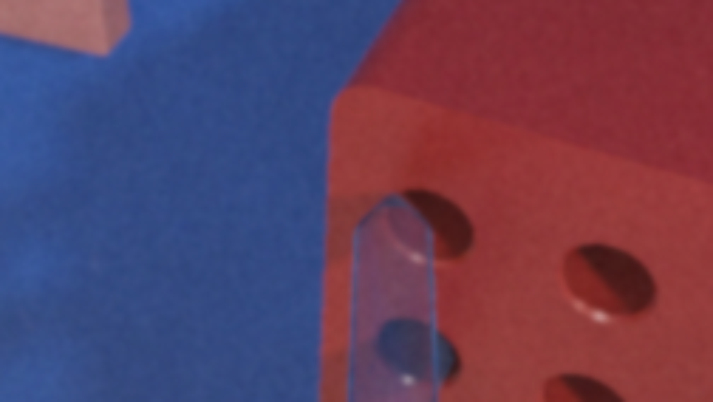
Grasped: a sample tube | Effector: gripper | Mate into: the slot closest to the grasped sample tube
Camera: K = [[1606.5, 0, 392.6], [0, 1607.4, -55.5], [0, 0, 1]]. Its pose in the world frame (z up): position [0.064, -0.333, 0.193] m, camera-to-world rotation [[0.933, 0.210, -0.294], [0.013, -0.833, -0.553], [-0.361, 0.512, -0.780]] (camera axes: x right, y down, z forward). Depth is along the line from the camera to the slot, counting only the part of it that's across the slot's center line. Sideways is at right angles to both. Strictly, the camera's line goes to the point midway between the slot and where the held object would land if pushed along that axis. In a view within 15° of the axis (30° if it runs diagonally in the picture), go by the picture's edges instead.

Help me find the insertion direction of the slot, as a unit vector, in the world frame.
[0.00, 0.00, -1.00]

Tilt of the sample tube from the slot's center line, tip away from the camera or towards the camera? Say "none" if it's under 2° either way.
Away

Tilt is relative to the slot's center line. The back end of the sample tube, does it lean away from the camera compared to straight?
No

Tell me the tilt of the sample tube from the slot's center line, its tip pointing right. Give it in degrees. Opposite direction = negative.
-16

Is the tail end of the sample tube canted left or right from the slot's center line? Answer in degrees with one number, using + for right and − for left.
16

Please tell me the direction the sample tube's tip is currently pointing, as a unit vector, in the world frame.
[-0.35, -0.17, -0.92]

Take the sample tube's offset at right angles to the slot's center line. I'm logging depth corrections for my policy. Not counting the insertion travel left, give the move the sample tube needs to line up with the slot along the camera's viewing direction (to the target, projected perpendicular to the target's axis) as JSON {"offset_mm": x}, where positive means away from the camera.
{"offset_mm": 3.1}

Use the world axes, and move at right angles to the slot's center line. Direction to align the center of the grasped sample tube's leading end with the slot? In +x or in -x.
+x

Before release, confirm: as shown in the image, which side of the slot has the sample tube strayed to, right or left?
Left

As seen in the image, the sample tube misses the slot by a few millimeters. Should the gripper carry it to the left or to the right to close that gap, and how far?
To the right, 5.1 mm
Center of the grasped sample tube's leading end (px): (393, 200)
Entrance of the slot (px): (427, 228)
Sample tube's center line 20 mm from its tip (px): (393, 305)
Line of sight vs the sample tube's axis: 33°
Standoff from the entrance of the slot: 1.8 mm
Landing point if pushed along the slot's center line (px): (398, 190)
